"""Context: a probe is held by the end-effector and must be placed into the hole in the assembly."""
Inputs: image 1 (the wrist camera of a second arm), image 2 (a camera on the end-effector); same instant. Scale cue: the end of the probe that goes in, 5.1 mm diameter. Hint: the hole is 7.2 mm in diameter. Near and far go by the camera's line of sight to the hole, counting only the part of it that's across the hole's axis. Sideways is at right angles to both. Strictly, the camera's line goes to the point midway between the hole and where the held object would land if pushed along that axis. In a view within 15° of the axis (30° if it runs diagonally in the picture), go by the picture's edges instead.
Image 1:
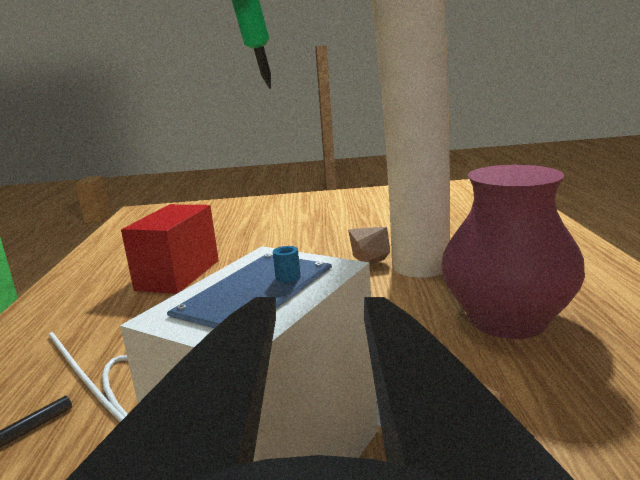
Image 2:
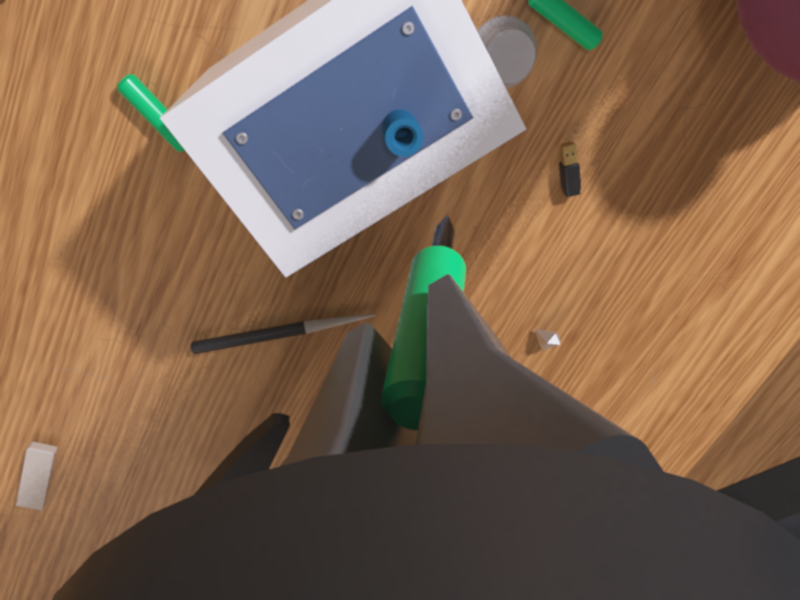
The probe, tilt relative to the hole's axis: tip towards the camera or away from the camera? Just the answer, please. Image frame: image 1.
Away

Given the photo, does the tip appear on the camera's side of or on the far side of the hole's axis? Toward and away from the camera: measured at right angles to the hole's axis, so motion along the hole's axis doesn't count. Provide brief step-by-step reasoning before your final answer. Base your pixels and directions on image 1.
Image 1: tip at (270, 88), hole at (285, 250)
Image 2: tip at (447, 216), hole at (404, 137)
Let g be the gap along the axis, d the offset away from image 1's camera, and s the offset to the right in image 1
s ≈ 0.7 mm
In image 1 it looks 81.5 mm out along the axis: 0.94 g + 0.35 d = 81.5
In image 2 it looks 22.4 mm out along the axis: 0.26 g - 0.65 d + 0.72 s = 22.4
Solving: g = 86.4 mm, d = 0.9 mm
=> Far side

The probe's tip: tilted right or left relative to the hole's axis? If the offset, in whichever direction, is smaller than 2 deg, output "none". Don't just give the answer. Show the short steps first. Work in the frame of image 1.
Tip at (270, 88)
30 mm back along its center line: (253, 27)
If it were straight, that would be at (263, 24)
The difference has a component of 10.3 px left
At about 2.1 px/mm, that's 10.3 / 2.1 = 4.9 mm
Its back end leans asin(4.9 / 30) = 9° that way, so its tip points right
=> Right

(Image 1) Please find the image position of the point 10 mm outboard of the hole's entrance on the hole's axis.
(283, 233)

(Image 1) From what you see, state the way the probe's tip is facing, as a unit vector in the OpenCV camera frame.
[0.21, 0.80, 0.57]

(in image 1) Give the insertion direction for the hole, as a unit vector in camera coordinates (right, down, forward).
[0.07, 0.94, 0.34]

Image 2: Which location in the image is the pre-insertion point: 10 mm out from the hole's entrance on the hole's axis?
(407, 144)

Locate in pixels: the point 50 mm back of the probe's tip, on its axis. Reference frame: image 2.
(425, 343)

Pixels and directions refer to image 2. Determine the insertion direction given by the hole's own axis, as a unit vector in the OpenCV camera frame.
[-0.11, -0.46, 0.88]

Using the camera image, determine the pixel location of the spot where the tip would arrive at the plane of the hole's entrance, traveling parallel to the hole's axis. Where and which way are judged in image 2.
(407, 135)

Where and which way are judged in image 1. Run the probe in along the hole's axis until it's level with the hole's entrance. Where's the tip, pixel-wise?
(286, 249)

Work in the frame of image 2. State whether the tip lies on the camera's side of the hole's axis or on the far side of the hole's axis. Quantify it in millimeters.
Camera's side, 0.2 mm
